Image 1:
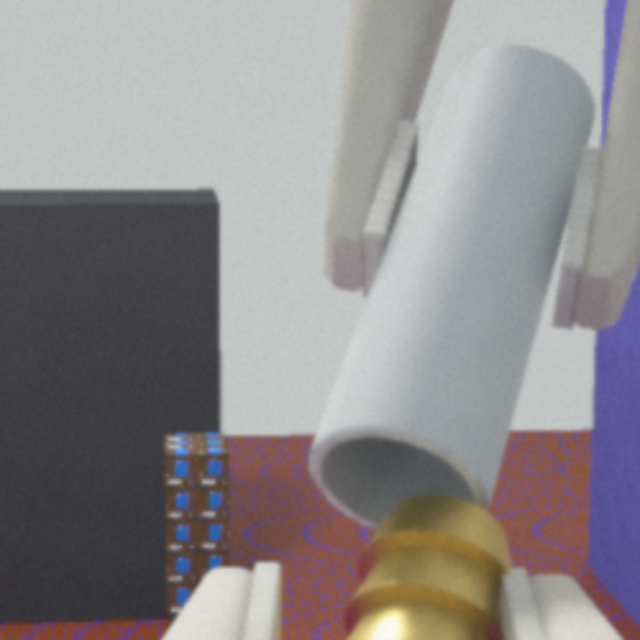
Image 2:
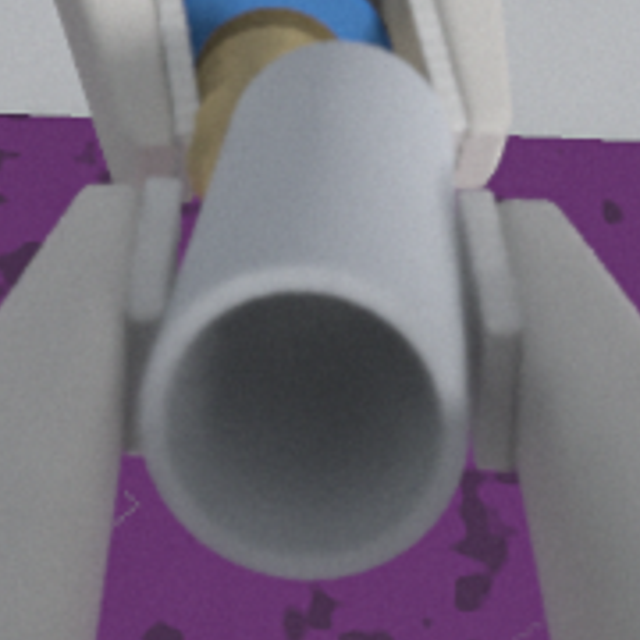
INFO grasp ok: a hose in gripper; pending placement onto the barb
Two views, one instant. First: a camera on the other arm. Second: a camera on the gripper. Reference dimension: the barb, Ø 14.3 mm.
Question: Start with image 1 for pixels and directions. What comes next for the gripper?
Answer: Tilt the hose's tail end 3 deg to the left and 6 deg away from the viewer, pivoting on its leading end. Move the hose 5.4 mm to the right and 2.9 mm away from the viewer. Then slide it straight on.
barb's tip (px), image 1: (445, 534)
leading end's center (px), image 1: (396, 487)
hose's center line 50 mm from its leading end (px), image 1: (511, 132)
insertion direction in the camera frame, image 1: [-0.24, 0.68, -0.69]
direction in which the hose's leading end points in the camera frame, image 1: [-0.30, 0.73, -0.61]
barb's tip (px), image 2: (272, 179)
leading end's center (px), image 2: (339, 148)
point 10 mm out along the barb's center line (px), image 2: (272, 229)
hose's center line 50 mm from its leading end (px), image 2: (307, 390)
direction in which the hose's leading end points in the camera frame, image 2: [0.12, -0.16, 0.98]
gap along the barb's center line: 1.7 mm
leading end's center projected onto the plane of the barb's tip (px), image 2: (339, 141)
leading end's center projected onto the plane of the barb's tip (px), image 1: (393, 501)
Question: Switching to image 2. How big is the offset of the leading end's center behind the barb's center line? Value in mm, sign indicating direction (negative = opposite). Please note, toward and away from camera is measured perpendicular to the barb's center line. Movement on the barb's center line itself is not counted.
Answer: -3.0
